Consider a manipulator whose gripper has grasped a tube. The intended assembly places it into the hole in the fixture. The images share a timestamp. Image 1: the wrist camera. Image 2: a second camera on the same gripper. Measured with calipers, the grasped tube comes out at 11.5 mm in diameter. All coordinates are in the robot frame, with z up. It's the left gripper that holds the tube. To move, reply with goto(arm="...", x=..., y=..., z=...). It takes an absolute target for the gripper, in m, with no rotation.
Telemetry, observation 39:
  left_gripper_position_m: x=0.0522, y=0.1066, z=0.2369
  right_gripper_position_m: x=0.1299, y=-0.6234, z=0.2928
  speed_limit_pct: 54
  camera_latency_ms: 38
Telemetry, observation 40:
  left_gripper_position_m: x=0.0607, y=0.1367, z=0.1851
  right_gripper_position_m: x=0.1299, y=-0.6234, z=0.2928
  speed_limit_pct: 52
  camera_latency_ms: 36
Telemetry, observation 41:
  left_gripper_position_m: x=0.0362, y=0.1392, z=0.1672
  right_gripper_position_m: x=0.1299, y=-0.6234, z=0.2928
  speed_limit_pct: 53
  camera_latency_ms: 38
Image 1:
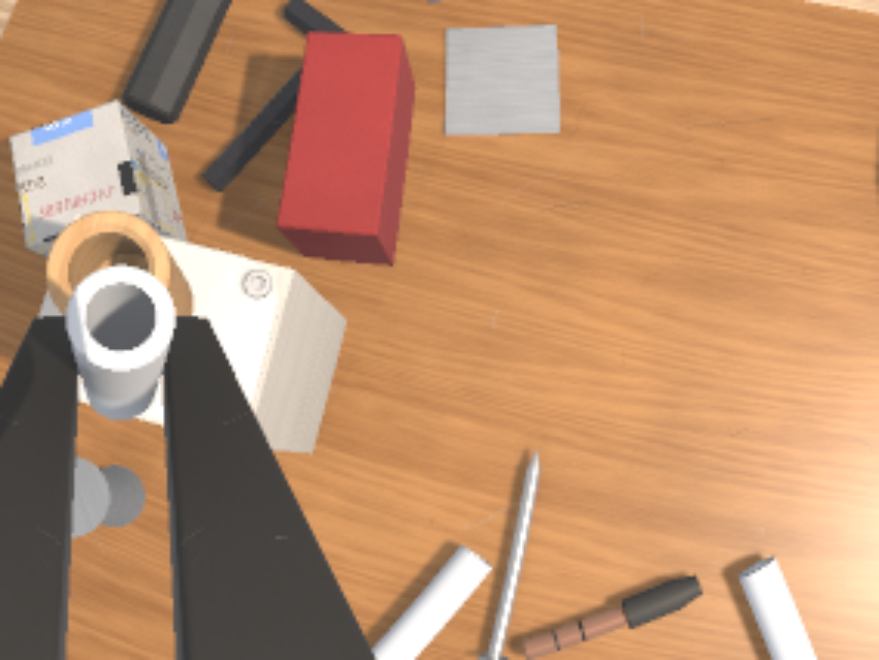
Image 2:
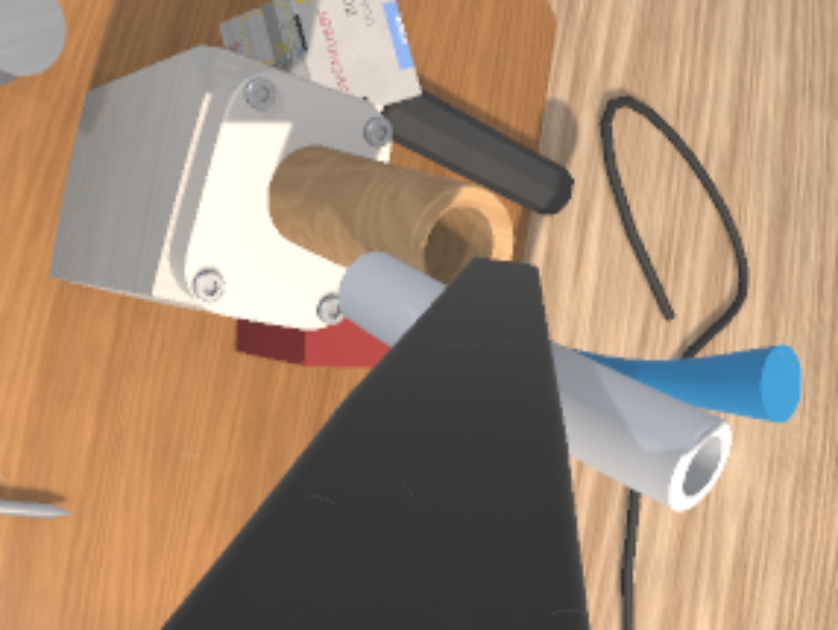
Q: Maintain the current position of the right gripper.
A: goto(arm="right", x=0.1299, y=-0.6234, z=0.2928)
